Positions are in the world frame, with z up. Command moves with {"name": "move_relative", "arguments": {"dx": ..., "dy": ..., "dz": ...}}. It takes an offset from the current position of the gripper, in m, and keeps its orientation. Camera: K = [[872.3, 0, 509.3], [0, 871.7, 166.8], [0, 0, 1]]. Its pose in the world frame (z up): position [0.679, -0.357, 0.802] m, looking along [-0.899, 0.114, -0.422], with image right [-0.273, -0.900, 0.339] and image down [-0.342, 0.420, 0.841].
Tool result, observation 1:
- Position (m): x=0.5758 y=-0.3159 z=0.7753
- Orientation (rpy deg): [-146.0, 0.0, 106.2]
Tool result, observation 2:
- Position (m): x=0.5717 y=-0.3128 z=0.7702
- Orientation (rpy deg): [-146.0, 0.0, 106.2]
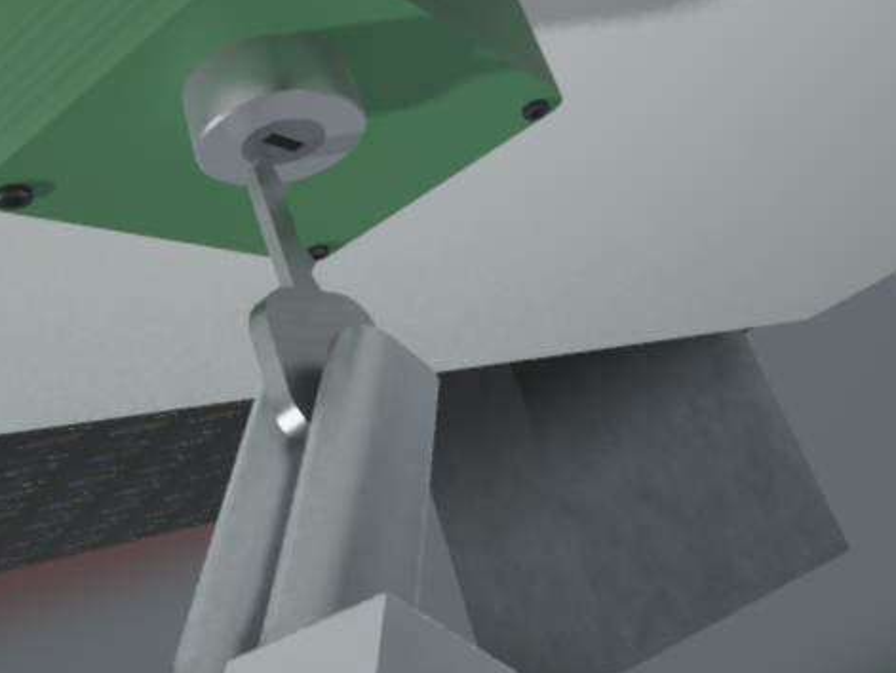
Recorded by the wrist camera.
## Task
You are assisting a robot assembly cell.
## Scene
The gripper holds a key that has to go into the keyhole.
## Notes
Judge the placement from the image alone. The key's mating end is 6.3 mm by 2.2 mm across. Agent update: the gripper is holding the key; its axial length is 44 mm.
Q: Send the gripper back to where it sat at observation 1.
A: {"name": "move_relative", "arguments": {"dx": 0.0041, "dy": -0.0031, "dz": 0.0051}}
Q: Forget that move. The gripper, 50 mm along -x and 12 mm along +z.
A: {"name": "move_relative", "arguments": {"dx": -0.0500, "dy": 0.0000, "dz": 0.0120}}
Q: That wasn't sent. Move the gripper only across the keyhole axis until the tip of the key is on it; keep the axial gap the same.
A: {"name": "move_relative", "arguments": {"dx": 0.0016, "dy": -0.0050, "dz": 0.0000}}
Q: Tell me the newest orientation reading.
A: [-146.0, 0.0, 106.2]
